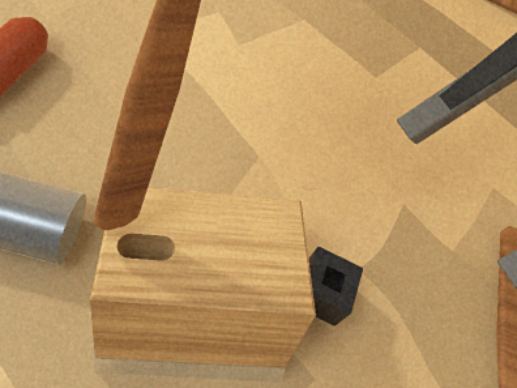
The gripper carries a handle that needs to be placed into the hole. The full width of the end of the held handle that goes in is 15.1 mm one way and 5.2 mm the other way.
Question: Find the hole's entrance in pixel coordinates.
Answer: [146, 246]
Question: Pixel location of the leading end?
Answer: [114, 224]
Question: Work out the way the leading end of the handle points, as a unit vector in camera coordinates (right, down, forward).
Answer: [-0.31, 0.78, 0.54]
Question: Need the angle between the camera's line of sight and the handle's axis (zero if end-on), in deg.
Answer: 39°
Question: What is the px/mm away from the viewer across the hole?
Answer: 2.8
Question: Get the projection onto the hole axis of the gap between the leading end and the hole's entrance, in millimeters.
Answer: 7 mm
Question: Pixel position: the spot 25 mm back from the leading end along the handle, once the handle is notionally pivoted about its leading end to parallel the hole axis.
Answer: [113, 176]
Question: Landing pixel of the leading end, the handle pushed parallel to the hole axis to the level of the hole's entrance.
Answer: [114, 236]
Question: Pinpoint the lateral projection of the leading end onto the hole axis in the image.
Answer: [147, 235]
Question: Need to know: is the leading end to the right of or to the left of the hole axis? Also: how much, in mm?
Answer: left, 10 mm
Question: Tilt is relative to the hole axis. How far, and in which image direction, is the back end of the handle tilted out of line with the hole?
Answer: 11° to the right
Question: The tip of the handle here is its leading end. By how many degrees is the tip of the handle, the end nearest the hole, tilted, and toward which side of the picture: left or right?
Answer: 11° to the left
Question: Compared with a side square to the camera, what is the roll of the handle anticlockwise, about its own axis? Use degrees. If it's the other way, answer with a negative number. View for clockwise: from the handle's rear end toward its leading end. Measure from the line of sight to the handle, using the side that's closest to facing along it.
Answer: +34
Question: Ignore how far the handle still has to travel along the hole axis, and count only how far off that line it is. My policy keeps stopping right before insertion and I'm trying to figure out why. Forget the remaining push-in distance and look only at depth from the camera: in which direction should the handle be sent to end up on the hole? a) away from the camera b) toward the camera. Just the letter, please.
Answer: b
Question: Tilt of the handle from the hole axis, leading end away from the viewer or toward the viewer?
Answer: toward
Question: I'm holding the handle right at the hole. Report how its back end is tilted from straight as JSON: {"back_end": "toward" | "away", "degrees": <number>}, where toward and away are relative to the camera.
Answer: {"back_end": "away", "degrees": 6}
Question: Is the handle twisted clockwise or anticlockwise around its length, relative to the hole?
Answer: anticlockwise
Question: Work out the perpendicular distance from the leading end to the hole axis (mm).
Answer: 11 mm
